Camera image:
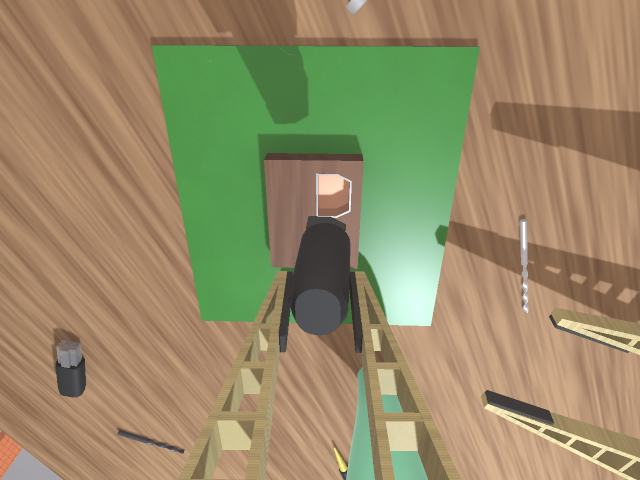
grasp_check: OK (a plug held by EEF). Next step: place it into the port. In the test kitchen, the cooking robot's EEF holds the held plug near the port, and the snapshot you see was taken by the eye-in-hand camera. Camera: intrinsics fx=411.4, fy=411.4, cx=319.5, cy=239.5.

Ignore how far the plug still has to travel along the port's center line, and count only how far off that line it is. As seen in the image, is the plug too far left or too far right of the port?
Too far left
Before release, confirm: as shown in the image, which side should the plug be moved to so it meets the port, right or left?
Right
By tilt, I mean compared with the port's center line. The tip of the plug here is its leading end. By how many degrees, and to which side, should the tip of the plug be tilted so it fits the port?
2.7° to the left
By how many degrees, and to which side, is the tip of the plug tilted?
2.7° to the right
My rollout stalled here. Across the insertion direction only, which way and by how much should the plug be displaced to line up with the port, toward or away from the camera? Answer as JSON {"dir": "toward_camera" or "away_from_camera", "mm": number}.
{"dir": "toward_camera", "mm": 2}
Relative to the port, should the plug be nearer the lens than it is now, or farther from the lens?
Nearer
